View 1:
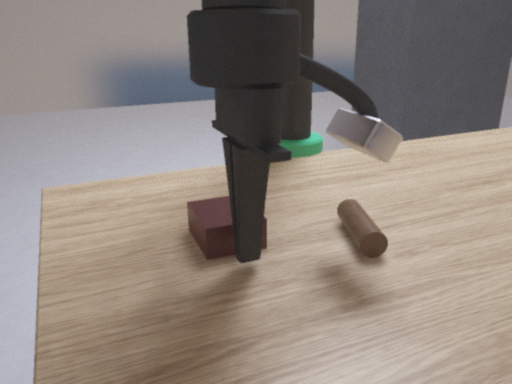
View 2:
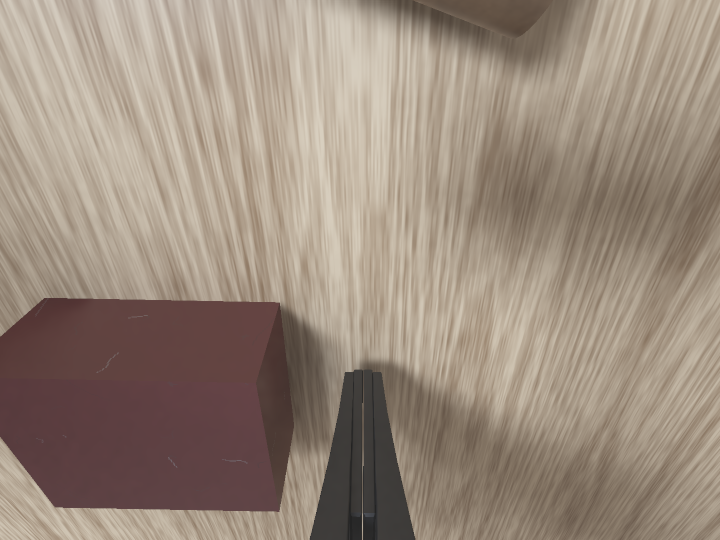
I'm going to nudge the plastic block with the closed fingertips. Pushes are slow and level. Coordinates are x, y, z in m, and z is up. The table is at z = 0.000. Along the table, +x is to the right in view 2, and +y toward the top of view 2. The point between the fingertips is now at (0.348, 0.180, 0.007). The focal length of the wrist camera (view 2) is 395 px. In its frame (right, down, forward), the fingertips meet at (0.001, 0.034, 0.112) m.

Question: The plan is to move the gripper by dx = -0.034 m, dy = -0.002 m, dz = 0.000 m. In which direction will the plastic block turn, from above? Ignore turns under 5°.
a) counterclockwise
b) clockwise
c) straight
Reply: c

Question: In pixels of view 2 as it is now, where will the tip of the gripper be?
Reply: (244, 391)
